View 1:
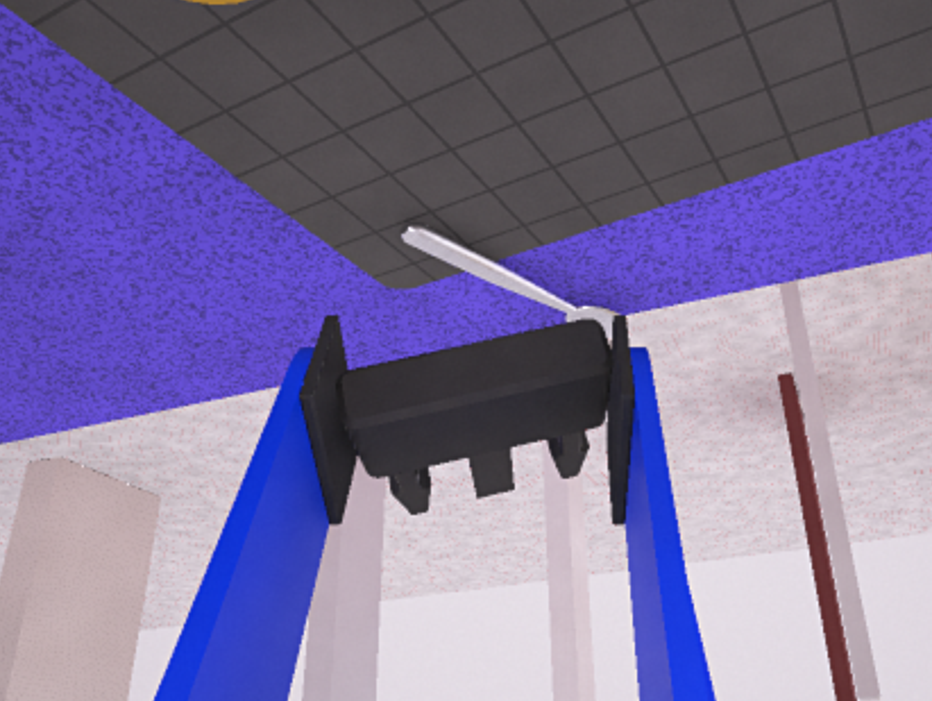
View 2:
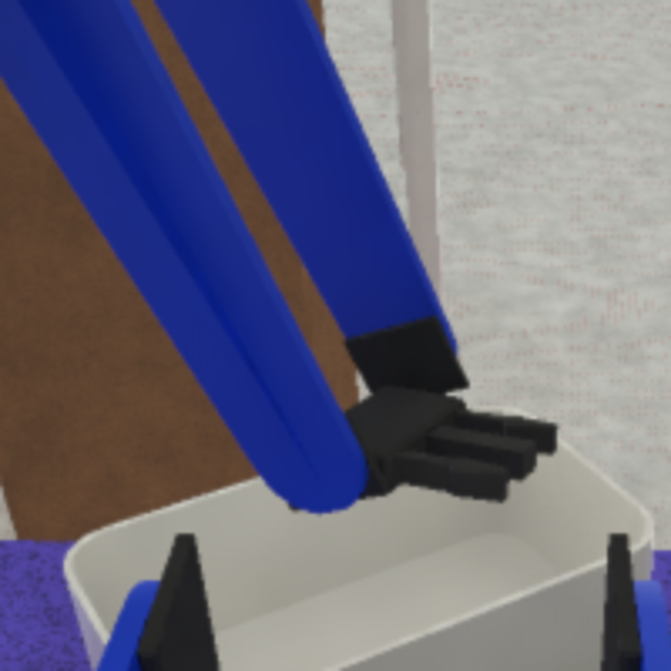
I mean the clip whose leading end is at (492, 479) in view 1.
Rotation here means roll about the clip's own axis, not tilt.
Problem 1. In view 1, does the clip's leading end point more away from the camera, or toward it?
Away
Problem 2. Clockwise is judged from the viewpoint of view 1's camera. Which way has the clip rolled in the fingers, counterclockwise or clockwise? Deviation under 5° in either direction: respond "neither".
Counterclockwise
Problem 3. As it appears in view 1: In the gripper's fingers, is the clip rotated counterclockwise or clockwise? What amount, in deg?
Counterclockwise, 14°
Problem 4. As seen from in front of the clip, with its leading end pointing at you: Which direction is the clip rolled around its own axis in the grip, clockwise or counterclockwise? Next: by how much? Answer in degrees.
Clockwise, 14°
